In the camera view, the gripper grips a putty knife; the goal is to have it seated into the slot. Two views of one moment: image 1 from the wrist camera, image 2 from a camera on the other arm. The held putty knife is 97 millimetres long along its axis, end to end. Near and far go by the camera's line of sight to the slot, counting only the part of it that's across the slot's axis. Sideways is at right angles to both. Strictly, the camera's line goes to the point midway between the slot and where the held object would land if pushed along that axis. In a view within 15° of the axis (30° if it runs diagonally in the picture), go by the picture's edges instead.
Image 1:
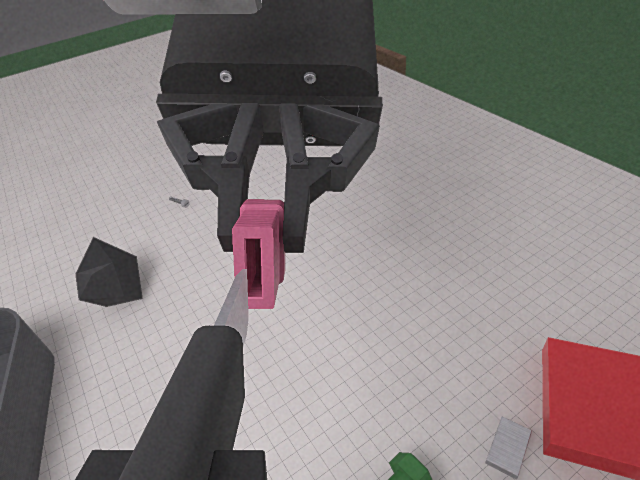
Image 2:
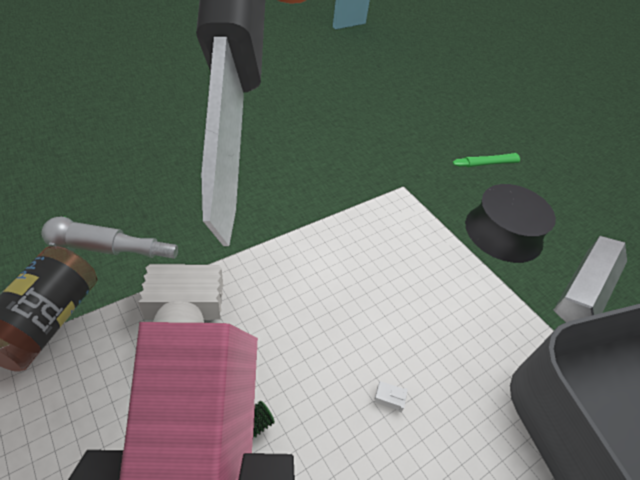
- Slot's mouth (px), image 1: (253, 269)
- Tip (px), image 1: (245, 293)
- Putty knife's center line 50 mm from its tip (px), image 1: (205, 407)
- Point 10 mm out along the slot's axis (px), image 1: (249, 281)
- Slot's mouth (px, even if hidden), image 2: (208, 331)
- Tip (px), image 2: (217, 234)
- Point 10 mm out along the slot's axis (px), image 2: (213, 274)
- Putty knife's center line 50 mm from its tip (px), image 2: (234, 11)
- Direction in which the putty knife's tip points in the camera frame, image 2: [-0.01, 0.96, -0.27]
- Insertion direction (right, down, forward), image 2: [-0.02, 0.96, -0.27]
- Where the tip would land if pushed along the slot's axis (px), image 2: (209, 331)
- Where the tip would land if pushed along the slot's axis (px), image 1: (253, 270)
